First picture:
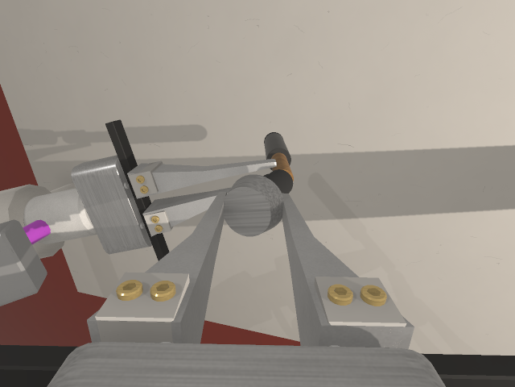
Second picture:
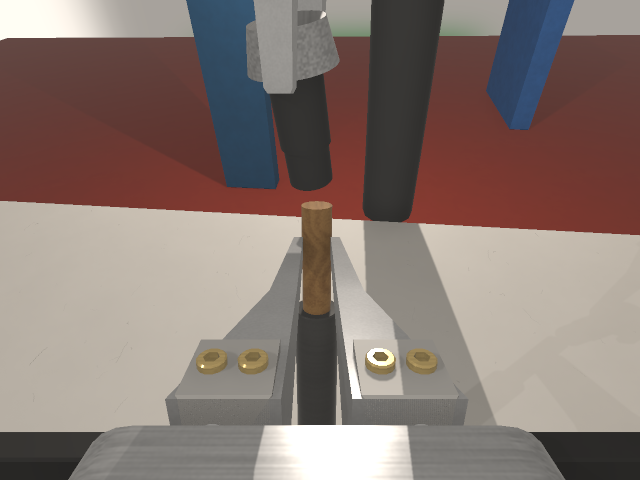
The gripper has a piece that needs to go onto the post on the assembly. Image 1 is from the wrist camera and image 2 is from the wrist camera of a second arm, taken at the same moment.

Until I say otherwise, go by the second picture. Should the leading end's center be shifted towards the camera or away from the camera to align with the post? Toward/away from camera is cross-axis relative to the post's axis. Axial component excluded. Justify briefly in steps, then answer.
The second picture: leading end at x=311, y=179, post at x=316, y=205
The first picture: leading end at x=280, y=182, post at x=283, y=179
Let g be the gap along the axis, d the offset away from the second picture's camera, and s the offset to the right in the second picture
s ≈ -2.3 mm
In the second picture it looks 10.9 mm out along the axis: 0.96 g + 0.27 d = 10.9
In the first picture it looks -3.2 mm across the axis (right is positive): 1.0 d - 0.07 s = -3.2
Solving: g = 12.3 mm, d = -3.4 mm
Final answer: away
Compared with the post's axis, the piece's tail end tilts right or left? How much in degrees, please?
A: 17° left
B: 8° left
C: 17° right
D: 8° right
B
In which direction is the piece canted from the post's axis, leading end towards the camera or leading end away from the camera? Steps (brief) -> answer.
If it were straight, the piece would be seen about 79° from end-on
It's seen about 59° from end-on
Its tail end leans 79 - 59 = 20° towards the camera, so its leading end points away from the camera
Final answer: away
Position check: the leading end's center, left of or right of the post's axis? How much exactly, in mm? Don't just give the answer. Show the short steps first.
Leading end at x=311, y=179, post at x=316, y=205
Gap along the axis ≈ 12.2 mm
Pushed straight on, it lands at x=311, y=207
Its miss has a component of 5.2 px left
Scale that way ≈ 2.27 px/mm
Offset = 5.2 / 2.27 = 2.3 mm
Final answer: 2.3 mm left
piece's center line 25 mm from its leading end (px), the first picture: x=268, y=193
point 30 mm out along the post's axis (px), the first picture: x=288, y=194
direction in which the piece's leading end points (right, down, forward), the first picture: [0.36, -0.29, 0.89]
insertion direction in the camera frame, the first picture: [0.01, -0.36, 0.93]
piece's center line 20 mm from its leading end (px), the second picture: x=304, y=135
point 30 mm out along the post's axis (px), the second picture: x=316, y=135
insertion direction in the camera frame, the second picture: [0.00, 0.93, 0.36]
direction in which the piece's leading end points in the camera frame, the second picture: [0.13, 0.75, 0.65]
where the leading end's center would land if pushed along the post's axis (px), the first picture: x=278, y=177
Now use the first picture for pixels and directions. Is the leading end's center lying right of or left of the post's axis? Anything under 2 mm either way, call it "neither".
left
